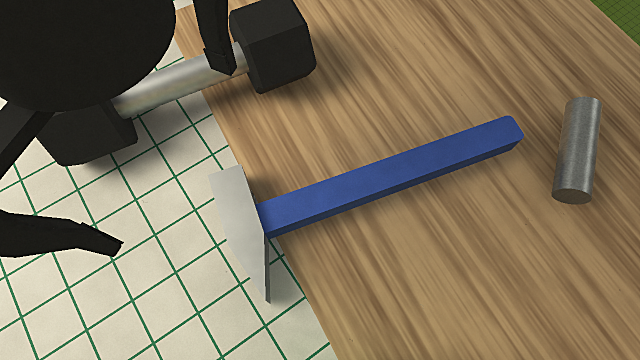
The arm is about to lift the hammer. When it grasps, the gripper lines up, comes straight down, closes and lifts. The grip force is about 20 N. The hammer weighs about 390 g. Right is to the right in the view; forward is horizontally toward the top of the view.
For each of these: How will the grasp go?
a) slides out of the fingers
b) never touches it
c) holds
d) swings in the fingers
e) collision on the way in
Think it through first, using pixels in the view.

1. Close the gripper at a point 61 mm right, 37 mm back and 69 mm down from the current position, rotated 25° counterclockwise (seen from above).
Open fingertips: (292, 169) and (289, 329)
Their height above the table: 15 mm
Way in: clear.
The fingers overlap it by 3 mm from their tips.
Width at the pads: 22 mm
Once gripped, the pads press on it head-on.
Weight: about 390 g
Center of mass: (262, 216), 21 mm horizontally from the middle of where it's gripped
The pads can hold that.
Answer: c
